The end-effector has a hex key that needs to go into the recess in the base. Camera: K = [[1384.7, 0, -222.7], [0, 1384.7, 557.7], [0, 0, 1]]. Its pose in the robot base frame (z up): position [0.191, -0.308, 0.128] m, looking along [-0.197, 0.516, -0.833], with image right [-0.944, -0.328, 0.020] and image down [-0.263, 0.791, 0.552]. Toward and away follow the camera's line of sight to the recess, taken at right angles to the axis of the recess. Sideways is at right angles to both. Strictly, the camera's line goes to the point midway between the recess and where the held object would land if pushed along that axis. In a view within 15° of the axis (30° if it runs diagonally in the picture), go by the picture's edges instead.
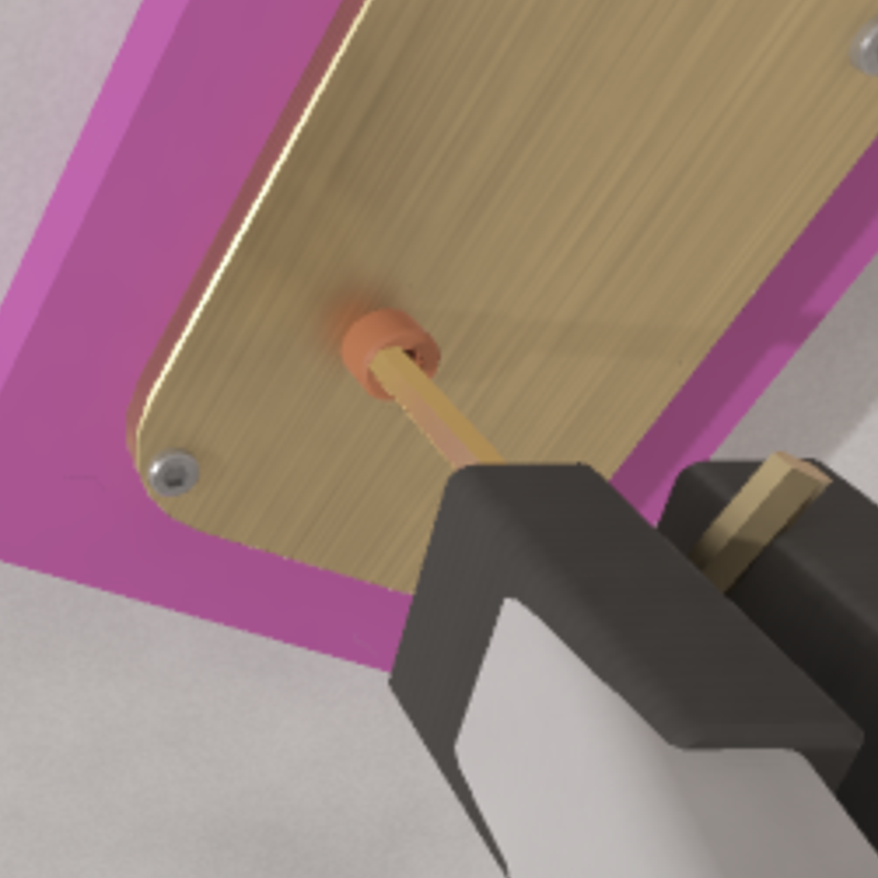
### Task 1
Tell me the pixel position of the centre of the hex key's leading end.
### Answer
(387, 362)
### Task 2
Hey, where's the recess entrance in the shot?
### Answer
(402, 368)
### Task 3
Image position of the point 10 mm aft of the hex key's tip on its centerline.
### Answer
(438, 419)
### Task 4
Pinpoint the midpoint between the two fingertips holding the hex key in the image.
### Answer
(593, 579)
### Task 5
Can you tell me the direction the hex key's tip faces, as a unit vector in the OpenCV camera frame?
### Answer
[-0.04, -0.57, 0.82]
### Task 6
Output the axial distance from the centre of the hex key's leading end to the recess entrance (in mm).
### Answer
1.8
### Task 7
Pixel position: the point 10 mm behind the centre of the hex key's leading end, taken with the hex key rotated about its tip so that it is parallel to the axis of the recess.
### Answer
(436, 417)
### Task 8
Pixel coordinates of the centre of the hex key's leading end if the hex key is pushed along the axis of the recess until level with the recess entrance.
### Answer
(379, 353)
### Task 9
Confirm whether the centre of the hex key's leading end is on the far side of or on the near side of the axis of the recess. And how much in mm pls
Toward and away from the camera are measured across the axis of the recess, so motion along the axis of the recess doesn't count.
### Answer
2.7 mm to the near side
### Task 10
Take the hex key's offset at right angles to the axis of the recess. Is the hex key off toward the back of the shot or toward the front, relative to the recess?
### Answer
Toward the front
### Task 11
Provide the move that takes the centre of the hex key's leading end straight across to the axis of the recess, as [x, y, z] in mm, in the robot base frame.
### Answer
[-2.7, 0.6, 0.0]
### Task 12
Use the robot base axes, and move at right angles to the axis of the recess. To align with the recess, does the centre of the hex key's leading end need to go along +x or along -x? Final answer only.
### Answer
-x
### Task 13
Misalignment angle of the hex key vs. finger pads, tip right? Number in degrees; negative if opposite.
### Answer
-2
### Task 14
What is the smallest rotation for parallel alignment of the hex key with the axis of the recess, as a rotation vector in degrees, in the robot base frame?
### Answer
[1, 2, 0]
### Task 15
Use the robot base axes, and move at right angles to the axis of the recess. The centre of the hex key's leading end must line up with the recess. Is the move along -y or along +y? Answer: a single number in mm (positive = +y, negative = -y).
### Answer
0.6
